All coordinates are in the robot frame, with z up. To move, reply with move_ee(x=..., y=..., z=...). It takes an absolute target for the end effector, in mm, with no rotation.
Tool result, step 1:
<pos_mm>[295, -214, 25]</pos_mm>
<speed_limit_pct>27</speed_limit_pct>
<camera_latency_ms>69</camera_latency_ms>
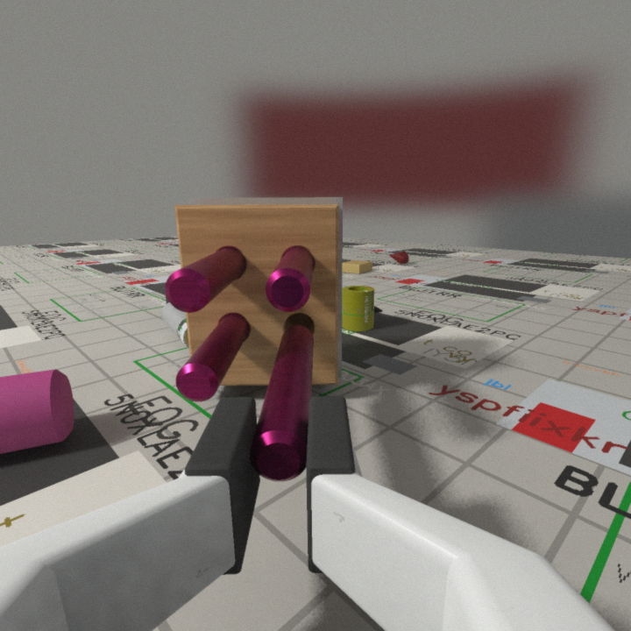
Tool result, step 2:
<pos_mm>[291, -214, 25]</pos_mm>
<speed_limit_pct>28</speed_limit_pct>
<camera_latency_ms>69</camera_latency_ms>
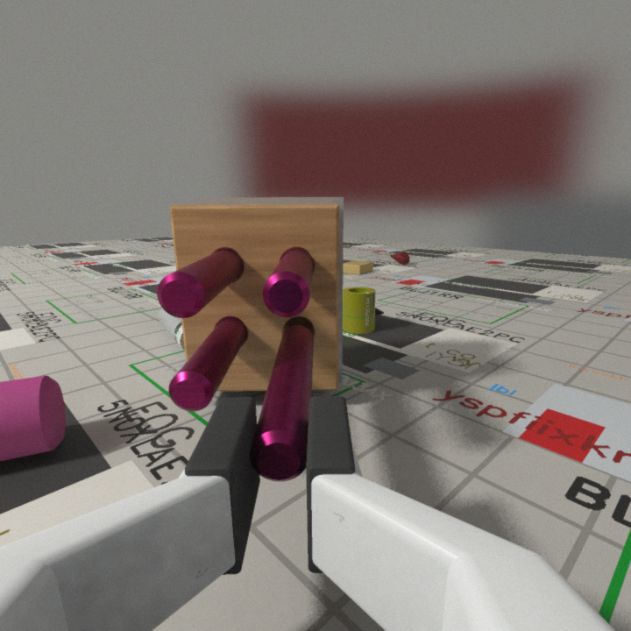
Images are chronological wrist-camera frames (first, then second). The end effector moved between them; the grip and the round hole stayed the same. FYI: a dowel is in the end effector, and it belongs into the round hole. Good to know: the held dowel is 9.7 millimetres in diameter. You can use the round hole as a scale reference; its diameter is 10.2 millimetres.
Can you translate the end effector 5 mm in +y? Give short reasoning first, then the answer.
Now at [291, -214, 25]
Move by [0, 5, 0]
x: 291 + 0 = 291
y: -214 + 5 = -209
z: 25 + 0 = 25
So: move_ee(x=291, y=-209, z=25)
